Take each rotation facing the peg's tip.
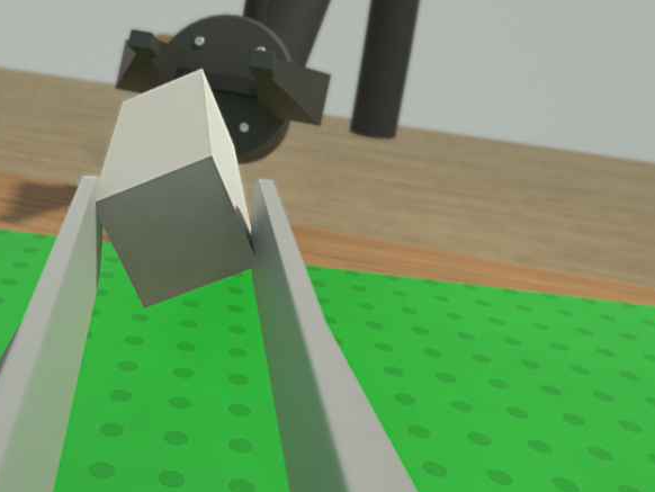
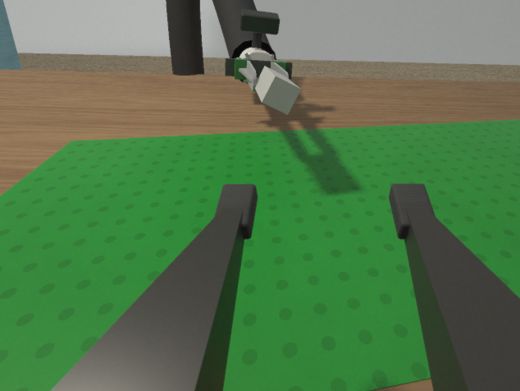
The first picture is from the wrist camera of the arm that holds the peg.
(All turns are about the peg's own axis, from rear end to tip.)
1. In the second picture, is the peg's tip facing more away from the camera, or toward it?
Toward
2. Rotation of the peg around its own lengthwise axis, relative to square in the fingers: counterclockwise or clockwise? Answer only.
Clockwise
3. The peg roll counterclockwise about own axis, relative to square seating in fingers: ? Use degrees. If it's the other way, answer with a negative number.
-24
